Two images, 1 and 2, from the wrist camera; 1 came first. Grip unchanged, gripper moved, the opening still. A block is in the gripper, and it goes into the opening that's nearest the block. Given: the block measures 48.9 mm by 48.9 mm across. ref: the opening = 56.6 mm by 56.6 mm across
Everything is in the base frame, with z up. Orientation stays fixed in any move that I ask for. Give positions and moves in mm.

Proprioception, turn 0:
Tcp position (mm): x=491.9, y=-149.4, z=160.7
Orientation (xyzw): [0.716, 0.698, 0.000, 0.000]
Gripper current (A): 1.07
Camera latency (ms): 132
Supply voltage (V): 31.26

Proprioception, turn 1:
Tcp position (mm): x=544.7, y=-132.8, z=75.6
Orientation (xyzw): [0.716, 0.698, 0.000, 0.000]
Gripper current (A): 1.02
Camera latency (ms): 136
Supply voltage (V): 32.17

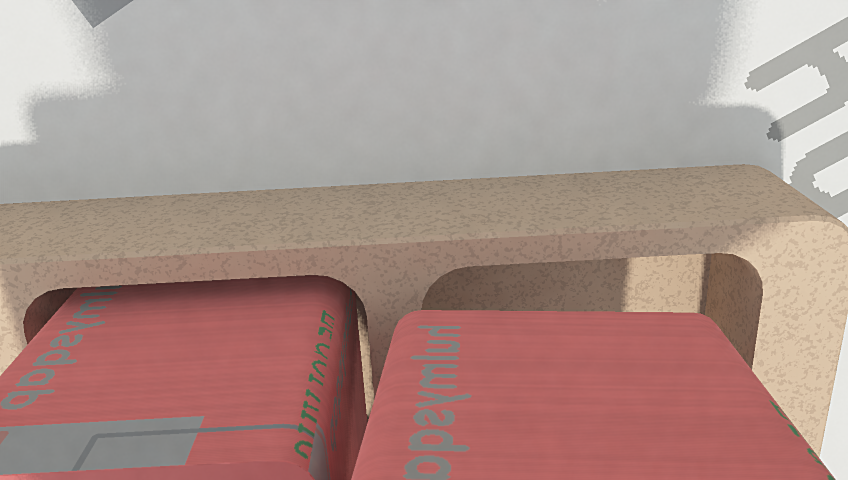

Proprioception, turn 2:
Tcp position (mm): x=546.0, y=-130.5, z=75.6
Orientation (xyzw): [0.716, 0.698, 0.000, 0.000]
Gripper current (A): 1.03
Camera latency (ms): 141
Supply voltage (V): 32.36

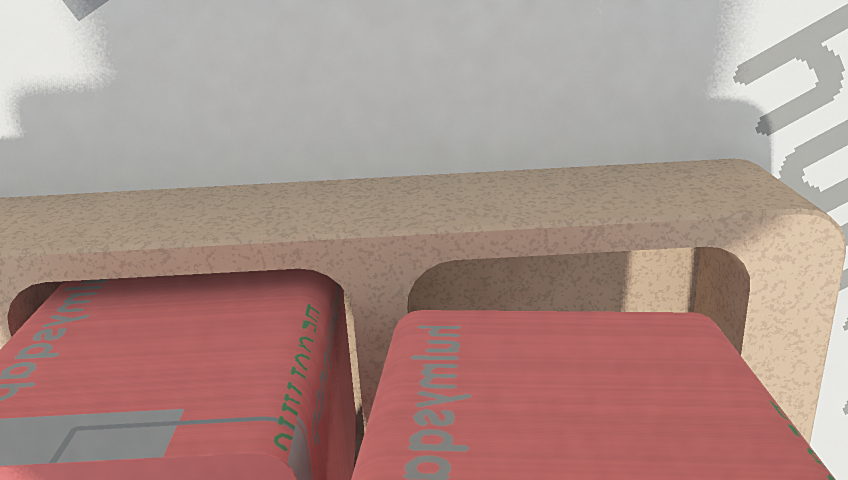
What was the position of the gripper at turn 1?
x=544.7, y=-132.8, z=75.6
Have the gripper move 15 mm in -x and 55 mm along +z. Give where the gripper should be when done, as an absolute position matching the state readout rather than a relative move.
x=531.0, y=-130.5, z=130.6
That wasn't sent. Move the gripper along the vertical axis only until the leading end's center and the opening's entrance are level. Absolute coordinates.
x=546.0, y=-130.5, z=61.8
